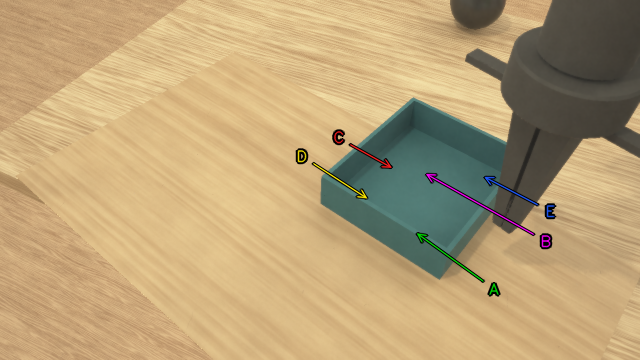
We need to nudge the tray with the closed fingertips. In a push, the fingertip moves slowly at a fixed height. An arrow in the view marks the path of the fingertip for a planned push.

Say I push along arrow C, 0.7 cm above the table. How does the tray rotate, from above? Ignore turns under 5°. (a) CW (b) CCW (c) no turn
c
